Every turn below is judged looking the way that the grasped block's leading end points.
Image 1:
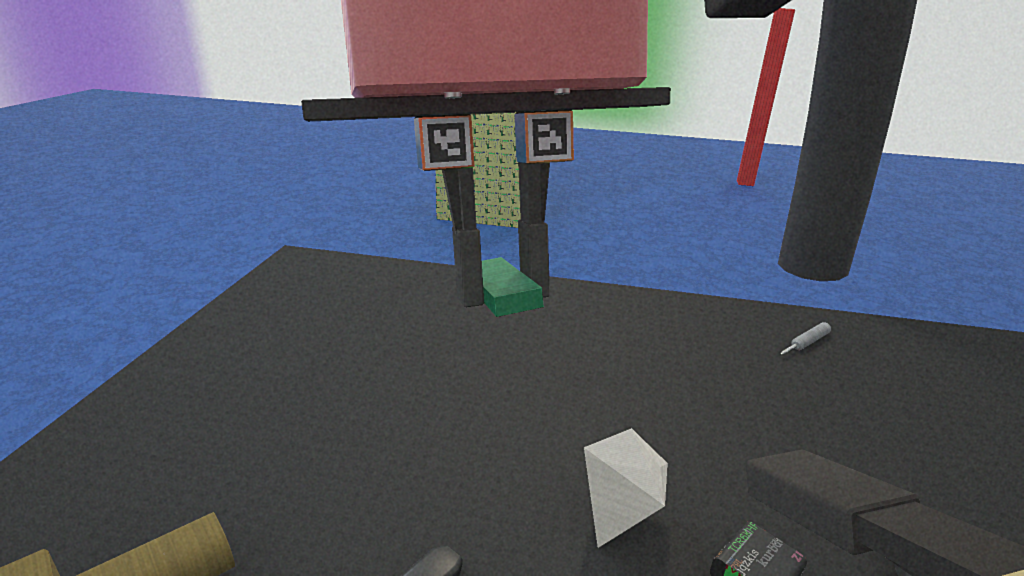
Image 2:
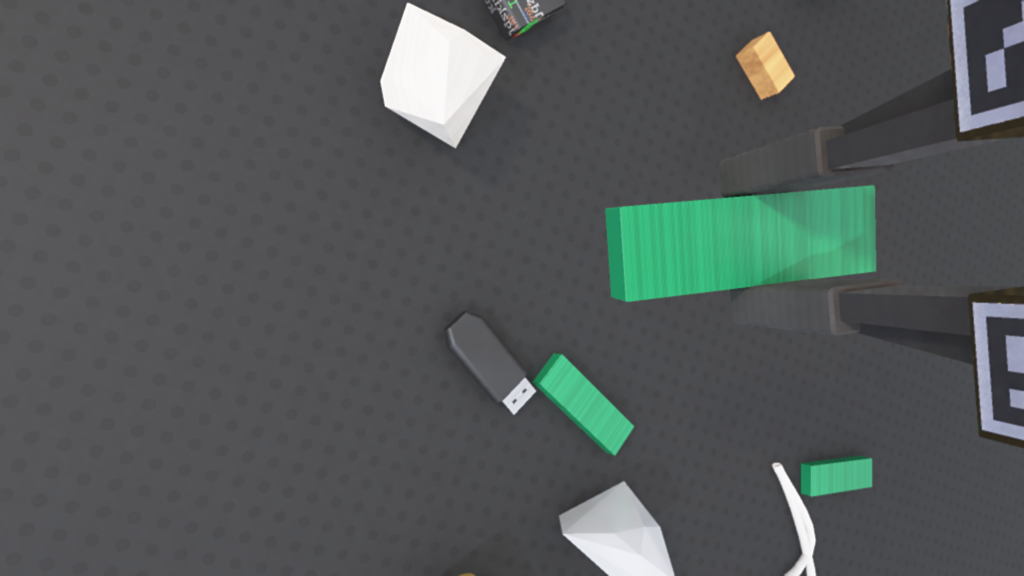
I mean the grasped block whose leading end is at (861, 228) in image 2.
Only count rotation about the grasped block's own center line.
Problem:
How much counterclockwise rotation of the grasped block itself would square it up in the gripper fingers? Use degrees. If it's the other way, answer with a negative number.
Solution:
4
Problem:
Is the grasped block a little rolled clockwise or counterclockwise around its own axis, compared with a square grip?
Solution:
Clockwise
